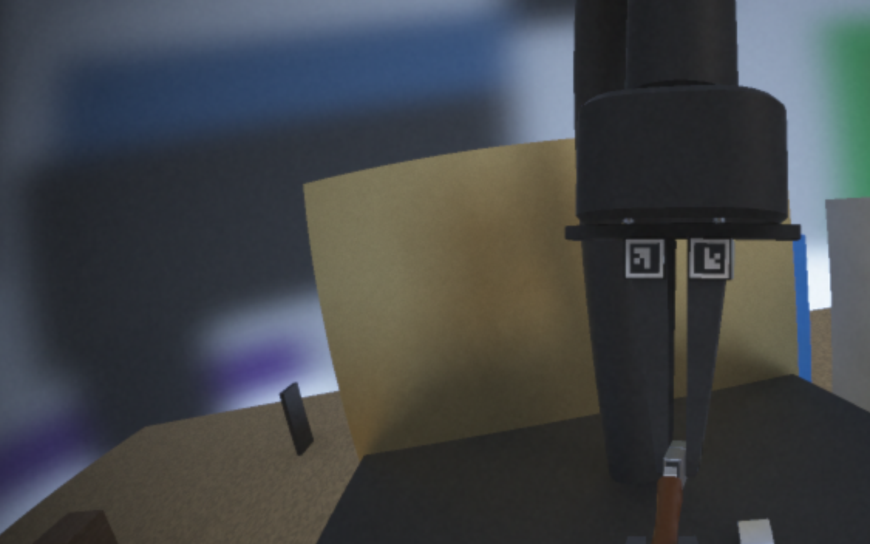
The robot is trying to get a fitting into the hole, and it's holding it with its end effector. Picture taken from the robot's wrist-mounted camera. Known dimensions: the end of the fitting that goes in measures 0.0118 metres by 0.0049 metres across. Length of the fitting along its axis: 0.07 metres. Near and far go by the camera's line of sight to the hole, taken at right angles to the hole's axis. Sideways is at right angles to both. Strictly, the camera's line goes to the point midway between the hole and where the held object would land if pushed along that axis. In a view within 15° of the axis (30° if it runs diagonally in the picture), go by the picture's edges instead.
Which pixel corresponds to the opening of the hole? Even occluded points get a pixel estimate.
[672, 475]

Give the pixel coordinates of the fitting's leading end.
[670, 480]

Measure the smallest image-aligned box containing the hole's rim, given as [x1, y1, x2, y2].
[666, 461, 679, 489]

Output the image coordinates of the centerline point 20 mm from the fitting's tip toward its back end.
[668, 502]

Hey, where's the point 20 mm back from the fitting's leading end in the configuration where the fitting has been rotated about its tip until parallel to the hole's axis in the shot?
[661, 501]

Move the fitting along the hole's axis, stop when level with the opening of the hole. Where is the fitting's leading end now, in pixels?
[672, 475]

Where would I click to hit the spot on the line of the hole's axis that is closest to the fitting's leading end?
[670, 480]

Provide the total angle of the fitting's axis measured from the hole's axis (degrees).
8
